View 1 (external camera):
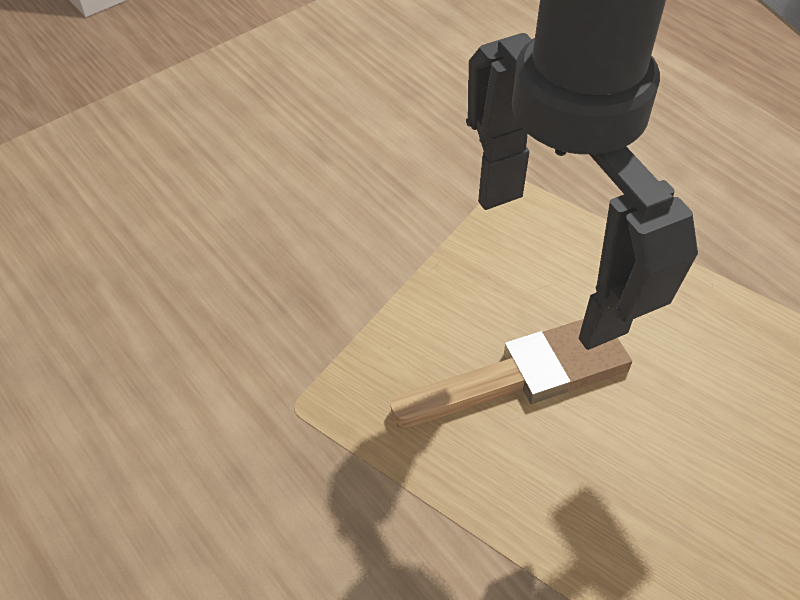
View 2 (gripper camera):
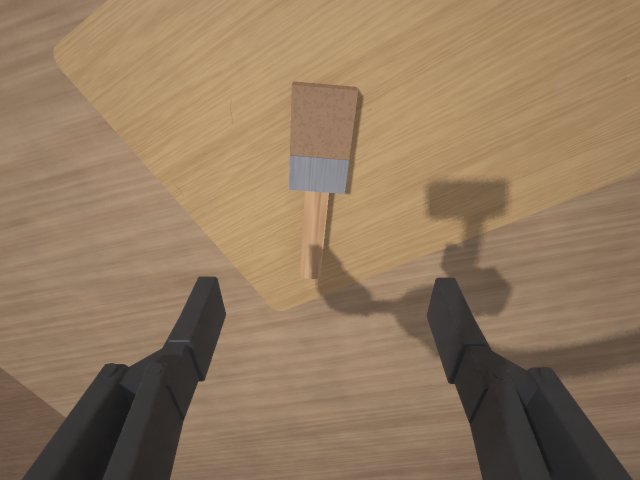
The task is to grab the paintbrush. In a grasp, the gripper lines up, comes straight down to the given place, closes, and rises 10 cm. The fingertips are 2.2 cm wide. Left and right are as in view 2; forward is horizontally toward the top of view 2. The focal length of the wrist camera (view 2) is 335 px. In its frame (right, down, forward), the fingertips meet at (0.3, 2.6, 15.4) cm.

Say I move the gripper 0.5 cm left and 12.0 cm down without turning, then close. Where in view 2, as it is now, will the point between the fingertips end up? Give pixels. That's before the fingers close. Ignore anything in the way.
(319, 185)

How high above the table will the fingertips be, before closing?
0.4 cm

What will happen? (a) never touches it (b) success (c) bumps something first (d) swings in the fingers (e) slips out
b

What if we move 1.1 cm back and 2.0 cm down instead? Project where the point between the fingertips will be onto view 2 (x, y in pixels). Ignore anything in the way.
(325, 284)

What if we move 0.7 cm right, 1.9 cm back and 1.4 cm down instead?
(338, 304)
